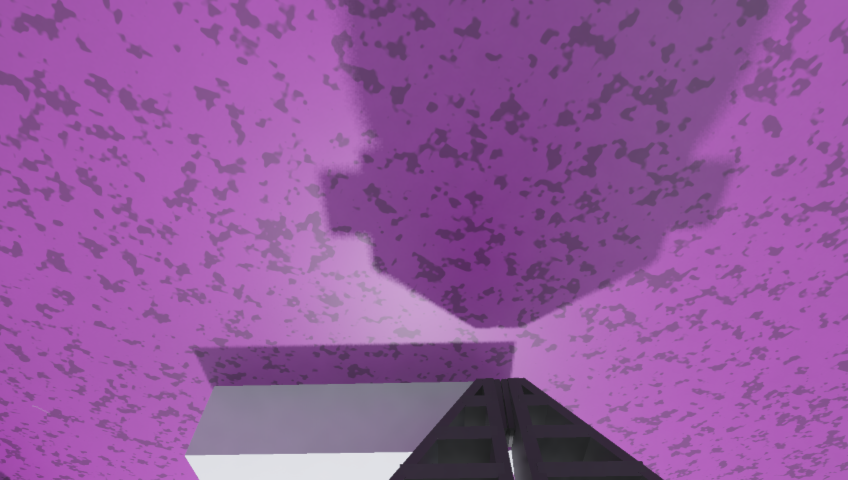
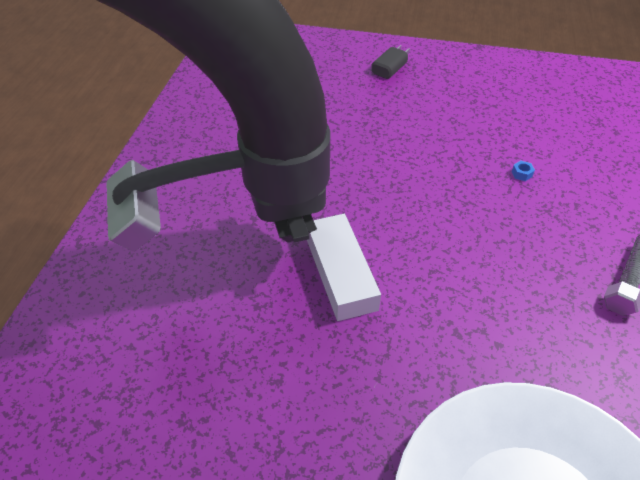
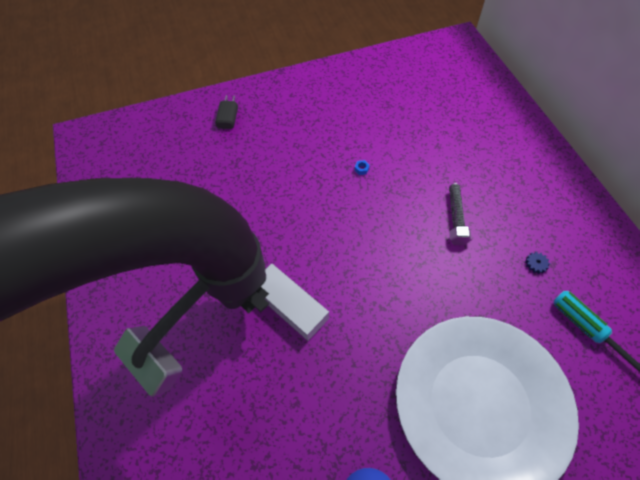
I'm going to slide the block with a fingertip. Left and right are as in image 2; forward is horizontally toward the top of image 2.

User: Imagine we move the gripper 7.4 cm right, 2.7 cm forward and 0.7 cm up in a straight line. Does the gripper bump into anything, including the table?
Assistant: Yes
